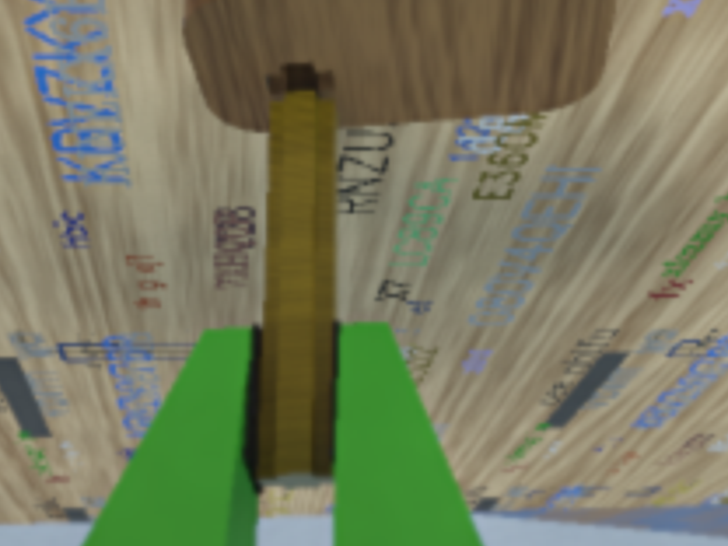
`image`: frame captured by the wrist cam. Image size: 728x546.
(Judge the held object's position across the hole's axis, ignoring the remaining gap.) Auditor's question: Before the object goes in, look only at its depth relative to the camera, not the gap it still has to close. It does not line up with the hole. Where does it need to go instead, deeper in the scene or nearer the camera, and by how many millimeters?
Nearer the camera, 2.7 mm
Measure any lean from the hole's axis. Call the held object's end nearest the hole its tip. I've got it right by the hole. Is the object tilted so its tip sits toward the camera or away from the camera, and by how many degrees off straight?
Tip toward the camera, 4°
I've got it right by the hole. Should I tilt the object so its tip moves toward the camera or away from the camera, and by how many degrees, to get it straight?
Tip away from the camera, 4°
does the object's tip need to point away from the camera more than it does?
yes
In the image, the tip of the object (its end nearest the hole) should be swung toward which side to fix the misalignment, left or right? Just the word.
left
